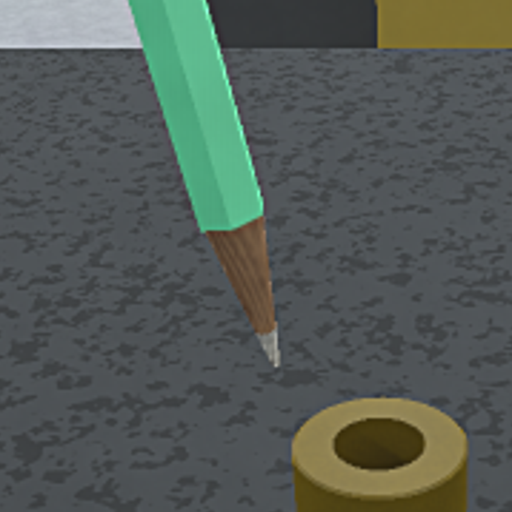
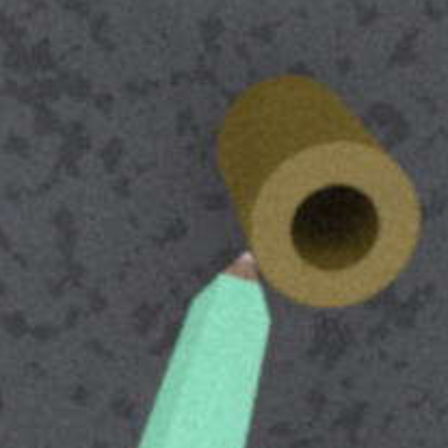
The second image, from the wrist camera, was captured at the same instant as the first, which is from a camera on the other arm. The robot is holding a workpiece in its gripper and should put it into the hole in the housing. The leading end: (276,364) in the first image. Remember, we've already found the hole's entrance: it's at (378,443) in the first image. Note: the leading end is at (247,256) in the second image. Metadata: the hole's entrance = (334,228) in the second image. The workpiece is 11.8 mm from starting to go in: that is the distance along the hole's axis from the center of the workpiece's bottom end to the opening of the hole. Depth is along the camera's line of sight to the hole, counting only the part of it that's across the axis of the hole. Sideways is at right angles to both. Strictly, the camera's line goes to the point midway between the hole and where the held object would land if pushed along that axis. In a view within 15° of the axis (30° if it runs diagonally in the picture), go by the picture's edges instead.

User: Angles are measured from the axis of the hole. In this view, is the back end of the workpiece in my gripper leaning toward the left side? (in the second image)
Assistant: Yes
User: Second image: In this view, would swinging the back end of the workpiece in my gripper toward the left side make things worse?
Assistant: Yes
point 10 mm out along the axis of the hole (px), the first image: (377,382)
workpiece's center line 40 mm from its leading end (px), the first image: (191,80)
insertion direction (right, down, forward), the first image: [0.08, 0.84, 0.53]
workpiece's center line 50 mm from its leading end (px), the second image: (205,401)
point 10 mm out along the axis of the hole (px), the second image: (347,249)
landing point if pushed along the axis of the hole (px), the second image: (238,231)
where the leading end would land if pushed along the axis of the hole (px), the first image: (282,435)
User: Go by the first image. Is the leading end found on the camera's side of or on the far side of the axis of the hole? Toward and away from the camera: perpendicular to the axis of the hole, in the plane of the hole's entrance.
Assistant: far side
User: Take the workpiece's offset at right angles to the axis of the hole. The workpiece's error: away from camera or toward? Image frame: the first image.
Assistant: Away from the camera.
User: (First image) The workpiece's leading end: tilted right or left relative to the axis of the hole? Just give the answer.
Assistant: right
